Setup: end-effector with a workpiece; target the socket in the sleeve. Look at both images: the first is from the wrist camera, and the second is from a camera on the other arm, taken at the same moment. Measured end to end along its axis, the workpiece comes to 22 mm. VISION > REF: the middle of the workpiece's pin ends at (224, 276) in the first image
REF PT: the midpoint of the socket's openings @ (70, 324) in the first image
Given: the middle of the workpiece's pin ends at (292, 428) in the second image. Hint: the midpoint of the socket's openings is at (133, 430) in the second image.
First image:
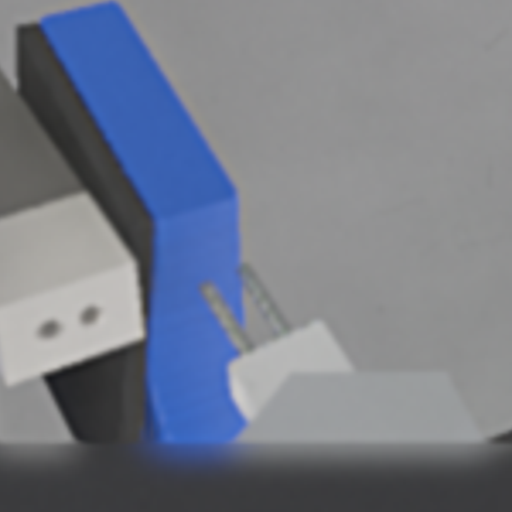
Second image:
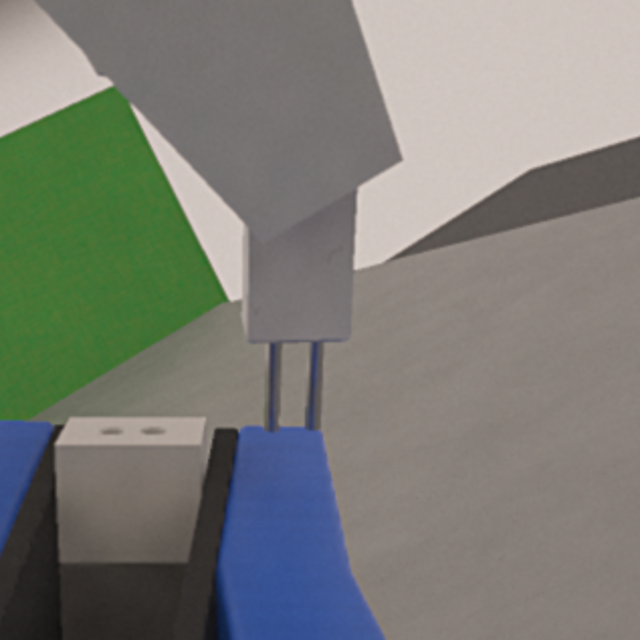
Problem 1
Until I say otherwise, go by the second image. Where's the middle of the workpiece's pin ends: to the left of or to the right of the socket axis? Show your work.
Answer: Leading end at (292, 428), socket at (133, 430)
Gap along the axis ≈ 0.3 mm
Pushed straight in, it lands at (292, 432)
Its miss has a component of 159.0 px to the right
Scale that way ≈ 16.36 px/mm
Offset = 159.0 / 16.36 = 9.7 mm
Answer: Right
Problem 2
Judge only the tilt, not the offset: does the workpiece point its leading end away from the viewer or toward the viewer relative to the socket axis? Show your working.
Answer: If it were straight, the workpiece would be seen about 74° from end-on
It's seen about 62° from end-on
Its tail end leans 74 - 62 = 12° toward the viewer, so its leading end points away from the viewer
Answer: Away
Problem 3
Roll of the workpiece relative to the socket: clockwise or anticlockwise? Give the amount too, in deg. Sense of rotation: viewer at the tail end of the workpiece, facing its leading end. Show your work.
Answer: Across its leading end, its midline runs from (264, 429) to (320, 427)
Matched to the socket, that would run from (263, 427) to (320, 428)
So it's rolled about 7° anticlockwise
Answer: Anticlockwise, 7°
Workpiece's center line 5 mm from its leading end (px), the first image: (262, 336)
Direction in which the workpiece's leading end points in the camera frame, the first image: [-0.52, -0.71, 0.48]
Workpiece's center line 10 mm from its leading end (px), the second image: (297, 277)
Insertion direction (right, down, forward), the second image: [-0.02, 0.97, 0.24]
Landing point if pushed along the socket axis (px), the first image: (222, 274)
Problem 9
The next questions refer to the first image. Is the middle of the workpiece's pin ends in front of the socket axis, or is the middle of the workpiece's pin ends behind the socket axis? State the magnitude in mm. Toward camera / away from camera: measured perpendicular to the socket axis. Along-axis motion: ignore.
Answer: Behind, 3.6 mm
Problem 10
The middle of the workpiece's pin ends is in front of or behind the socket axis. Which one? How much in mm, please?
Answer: Behind, 3.6 mm
